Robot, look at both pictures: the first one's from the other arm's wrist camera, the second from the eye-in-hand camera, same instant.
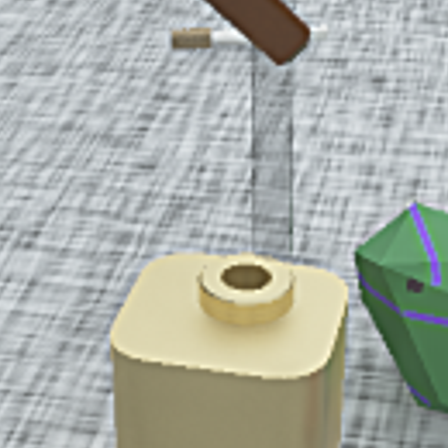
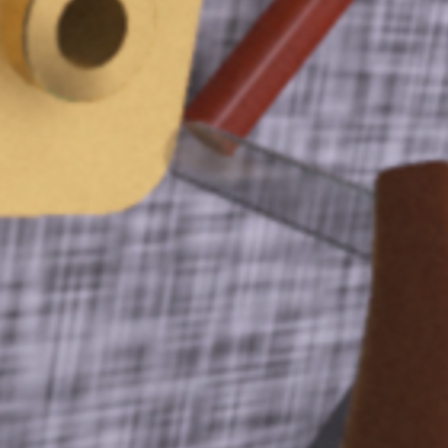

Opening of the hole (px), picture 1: (246, 277)
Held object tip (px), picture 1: (272, 251)
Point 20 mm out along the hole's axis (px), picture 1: (247, 177)
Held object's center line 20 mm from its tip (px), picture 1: (272, 141)
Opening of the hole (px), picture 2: (92, 28)
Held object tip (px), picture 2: (189, 150)
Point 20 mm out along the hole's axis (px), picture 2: (200, 73)
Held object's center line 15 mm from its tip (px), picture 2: (273, 185)
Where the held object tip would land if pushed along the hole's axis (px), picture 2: (127, 121)
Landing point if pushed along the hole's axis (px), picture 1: (271, 312)

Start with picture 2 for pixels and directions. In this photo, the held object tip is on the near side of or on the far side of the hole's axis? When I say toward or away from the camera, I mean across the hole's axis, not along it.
Far side

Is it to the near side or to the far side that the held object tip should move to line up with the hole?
Near side

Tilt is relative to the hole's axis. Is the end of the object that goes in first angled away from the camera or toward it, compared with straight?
away

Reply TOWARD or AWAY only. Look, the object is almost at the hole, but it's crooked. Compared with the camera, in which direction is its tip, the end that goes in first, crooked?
AWAY

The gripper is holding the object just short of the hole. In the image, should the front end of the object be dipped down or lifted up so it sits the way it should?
up

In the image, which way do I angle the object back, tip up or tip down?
Tip up
